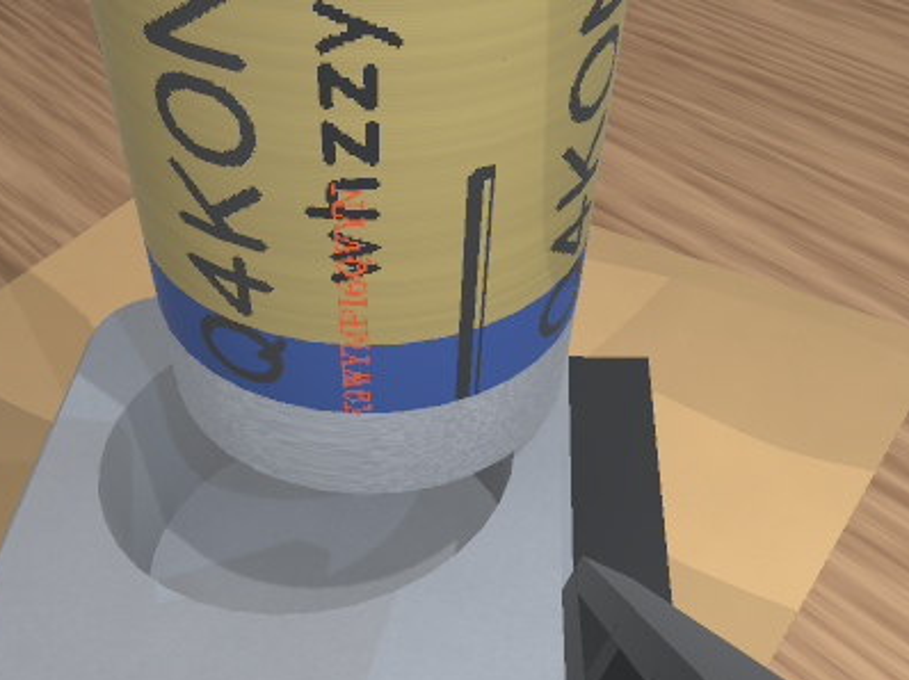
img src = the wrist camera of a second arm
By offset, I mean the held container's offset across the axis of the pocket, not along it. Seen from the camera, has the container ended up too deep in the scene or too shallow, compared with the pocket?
Too deep
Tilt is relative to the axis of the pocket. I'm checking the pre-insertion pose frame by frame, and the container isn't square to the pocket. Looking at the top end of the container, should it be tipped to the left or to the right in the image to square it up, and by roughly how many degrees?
To the left, about 4°
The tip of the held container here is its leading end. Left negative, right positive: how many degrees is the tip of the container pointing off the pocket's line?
-4°
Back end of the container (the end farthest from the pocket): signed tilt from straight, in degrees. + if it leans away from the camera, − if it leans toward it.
-2°
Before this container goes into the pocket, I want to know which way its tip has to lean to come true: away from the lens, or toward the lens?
Toward the lens
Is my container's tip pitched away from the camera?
Yes.
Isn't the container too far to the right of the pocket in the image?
Yes
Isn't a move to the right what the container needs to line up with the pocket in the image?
No
